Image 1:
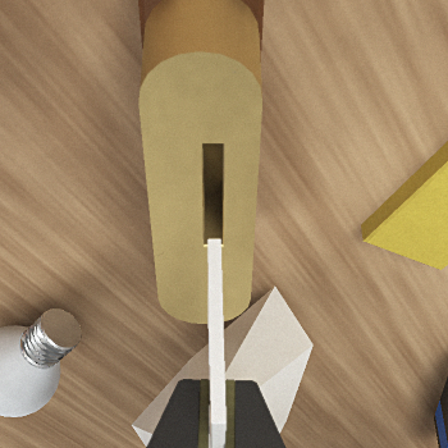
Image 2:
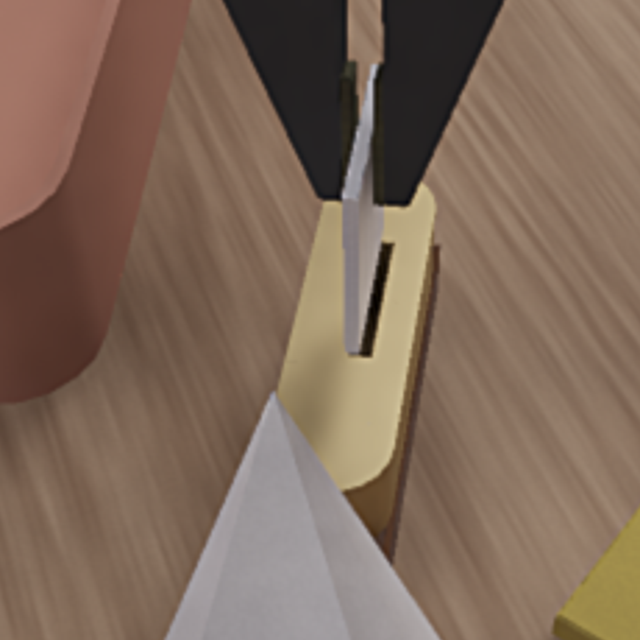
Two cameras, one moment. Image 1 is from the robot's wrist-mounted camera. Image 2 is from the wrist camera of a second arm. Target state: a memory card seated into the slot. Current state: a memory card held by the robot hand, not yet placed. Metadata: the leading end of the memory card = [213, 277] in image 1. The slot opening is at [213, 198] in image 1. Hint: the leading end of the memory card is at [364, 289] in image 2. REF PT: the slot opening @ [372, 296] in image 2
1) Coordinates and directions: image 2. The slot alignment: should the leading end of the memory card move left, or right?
right

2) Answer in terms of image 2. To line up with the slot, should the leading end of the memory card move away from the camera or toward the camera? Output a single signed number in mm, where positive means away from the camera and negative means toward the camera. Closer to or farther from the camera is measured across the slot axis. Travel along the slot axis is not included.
8.7

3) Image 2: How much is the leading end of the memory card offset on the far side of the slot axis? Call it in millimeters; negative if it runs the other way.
-8.7

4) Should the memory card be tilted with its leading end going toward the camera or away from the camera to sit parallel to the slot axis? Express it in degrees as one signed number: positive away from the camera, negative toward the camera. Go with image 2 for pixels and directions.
-5

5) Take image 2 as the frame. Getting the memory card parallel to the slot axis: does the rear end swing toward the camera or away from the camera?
away
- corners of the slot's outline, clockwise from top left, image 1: [202, 144], [223, 143], [222, 245], [204, 245]
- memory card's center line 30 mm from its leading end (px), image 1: [217, 440]
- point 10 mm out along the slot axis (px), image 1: [213, 243]
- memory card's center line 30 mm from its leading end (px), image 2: [365, 139]
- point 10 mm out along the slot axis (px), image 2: [372, 250]
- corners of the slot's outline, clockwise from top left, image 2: [373, 240], [393, 242], [371, 357], [349, 354]
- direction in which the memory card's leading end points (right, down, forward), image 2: [0.01, 0.51, 0.86]
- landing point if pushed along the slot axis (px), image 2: [364, 337]
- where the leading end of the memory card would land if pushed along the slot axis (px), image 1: [214, 231]

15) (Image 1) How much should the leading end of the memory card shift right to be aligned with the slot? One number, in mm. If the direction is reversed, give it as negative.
-0.2
